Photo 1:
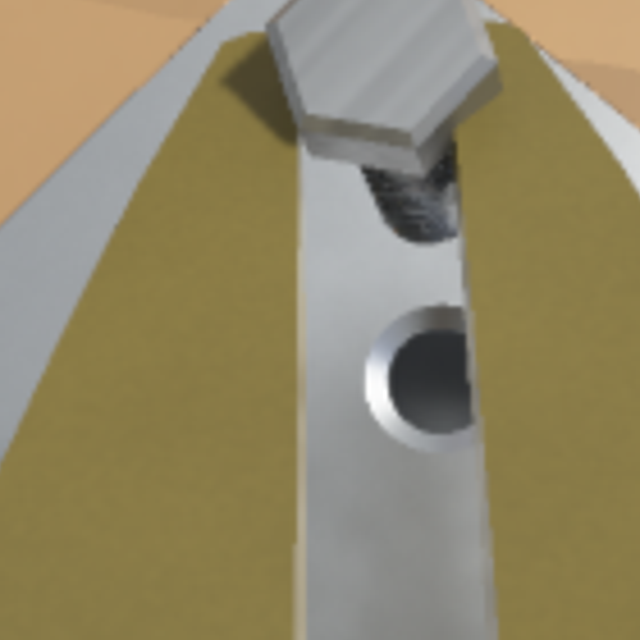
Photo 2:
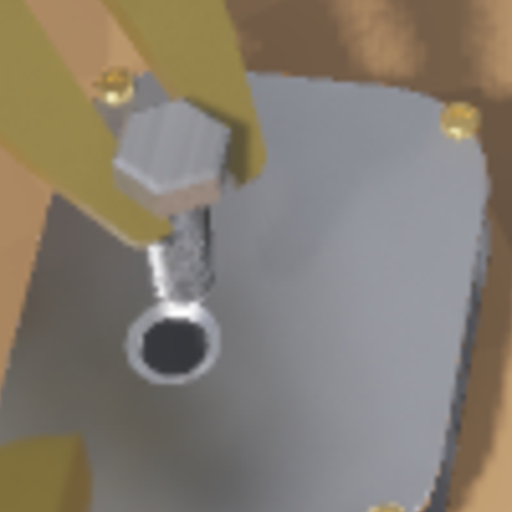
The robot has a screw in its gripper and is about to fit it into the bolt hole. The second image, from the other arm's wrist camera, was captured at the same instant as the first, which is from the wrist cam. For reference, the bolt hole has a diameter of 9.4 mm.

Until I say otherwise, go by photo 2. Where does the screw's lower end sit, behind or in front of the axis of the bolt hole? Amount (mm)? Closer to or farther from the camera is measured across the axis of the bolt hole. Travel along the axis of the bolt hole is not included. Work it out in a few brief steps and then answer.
Photo 2: tip at [183, 282], bolt hole at [173, 342]
Photo 1: tip at [429, 196], bolt hole at [440, 378]
Let g be the gap along the axis, d the offset away from photo 2's camera, and s the offset to the right in photo 2
s ≈ 3.0 mm
In photo 2 it looks 7.0 mm out along the axis: 0.51 g + 0.86 d - 0.01 s = 7.0
In photo 1 it looks 13.4 mm out along the axis: 0.23 g - 0.9 d + 0.36 s = 13.4
Solving: g = 25.8 mm, d = -7.1 mm
=> in front, 7.1 mm

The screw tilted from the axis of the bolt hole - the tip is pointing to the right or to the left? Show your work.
Tip at [183, 282]
20 mm back along its center line: [175, 189]
If it were straight, that would be at [163, 196]
The difference has a component of 13.2 px to the right
At about 8.46 px/mm, that's 13.2 / 8.46 = 1.6 mm
Its upper end leans asin(1.6 / 20) = 5° that way, so its tip points to the left
=> left

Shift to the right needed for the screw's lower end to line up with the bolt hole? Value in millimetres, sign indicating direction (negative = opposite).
-3.0
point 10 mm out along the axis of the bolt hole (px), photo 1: [439, 349]
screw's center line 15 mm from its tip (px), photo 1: [406, 124]
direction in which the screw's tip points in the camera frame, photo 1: [0.22, 0.30, 0.93]
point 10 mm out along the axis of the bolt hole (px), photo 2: [164, 305]
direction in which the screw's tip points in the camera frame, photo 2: [-0.04, 0.42, 0.91]
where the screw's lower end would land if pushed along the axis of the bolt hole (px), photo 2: [205, 380]
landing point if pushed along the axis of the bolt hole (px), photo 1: [434, 292]
